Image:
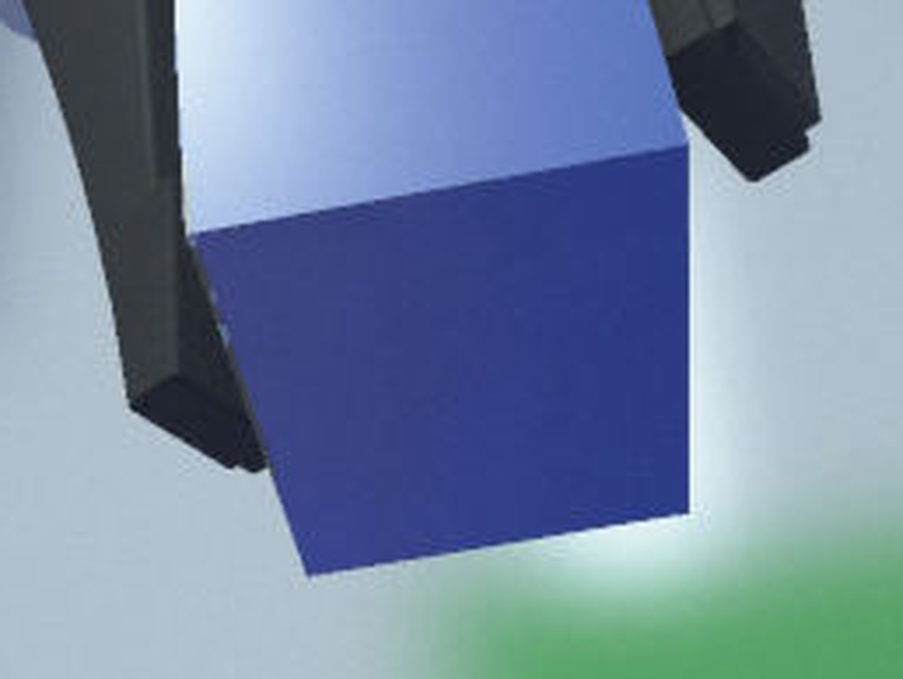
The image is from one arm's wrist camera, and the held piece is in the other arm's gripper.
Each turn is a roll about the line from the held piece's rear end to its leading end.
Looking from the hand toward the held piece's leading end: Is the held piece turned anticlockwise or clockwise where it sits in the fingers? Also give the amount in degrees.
31° anticlockwise
